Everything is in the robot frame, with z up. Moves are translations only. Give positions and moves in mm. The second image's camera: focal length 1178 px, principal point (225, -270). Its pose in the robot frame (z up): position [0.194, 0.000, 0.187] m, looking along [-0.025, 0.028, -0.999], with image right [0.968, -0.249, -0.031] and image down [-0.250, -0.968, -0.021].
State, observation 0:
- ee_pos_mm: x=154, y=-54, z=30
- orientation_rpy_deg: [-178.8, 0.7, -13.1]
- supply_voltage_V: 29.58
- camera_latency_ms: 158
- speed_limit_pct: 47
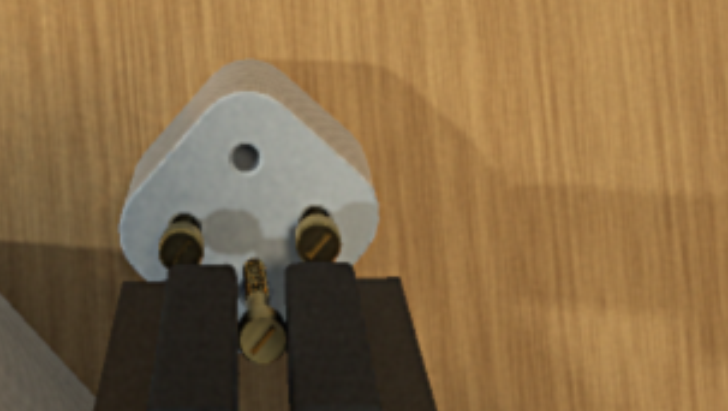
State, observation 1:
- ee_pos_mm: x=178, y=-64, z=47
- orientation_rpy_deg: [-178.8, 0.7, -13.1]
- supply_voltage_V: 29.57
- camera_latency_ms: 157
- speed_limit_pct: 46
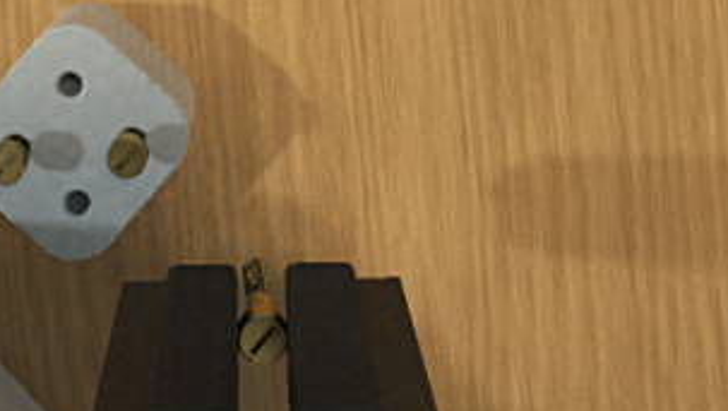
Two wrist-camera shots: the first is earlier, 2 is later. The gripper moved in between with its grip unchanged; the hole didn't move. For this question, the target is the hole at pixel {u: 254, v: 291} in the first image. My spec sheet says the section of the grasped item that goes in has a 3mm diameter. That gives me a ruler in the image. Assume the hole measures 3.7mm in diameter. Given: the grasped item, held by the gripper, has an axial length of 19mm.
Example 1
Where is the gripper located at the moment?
x=178, y=-64, z=47
